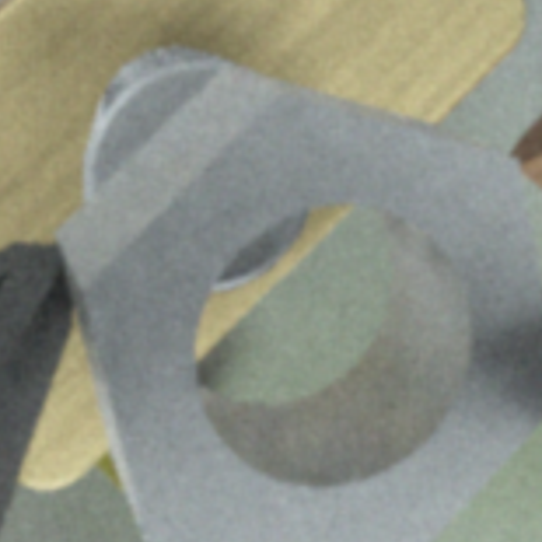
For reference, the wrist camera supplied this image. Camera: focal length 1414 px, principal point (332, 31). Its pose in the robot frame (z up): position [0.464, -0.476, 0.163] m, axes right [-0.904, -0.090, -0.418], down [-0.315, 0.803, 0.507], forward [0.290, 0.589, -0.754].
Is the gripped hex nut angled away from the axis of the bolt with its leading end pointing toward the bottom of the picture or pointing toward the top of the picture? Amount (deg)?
up, 5°
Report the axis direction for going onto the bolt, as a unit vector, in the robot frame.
[0.42, 0.59, -0.69]
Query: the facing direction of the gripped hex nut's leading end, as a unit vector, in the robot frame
[0.57, 0.51, -0.64]
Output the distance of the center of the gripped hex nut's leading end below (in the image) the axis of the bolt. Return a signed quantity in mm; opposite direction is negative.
8
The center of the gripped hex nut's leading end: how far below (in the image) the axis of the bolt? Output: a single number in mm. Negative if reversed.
8
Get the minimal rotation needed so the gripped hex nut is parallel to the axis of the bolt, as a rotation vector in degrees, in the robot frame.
[2, 7, 7]
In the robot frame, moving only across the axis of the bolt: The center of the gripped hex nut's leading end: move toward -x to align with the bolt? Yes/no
no
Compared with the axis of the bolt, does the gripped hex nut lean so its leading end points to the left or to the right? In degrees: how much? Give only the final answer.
left, 9°
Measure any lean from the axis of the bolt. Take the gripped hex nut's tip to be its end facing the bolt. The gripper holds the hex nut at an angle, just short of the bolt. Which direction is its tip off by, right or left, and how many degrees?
Left, 9 degrees
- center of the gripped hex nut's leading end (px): (275, 282)
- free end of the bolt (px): (203, 177)
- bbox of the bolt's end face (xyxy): [93, 68, 310, 285]
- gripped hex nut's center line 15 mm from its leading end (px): (329, 338)
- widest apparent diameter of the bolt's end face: 220 px
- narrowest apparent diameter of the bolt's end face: 215 px
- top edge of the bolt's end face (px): (203, 68)
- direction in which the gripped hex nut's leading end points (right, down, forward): [-0.29, -0.09, 0.95]
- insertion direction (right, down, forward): [-0.15, -0.01, 0.99]
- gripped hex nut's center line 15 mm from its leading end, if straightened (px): (298, 321)
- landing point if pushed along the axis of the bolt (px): (271, 276)
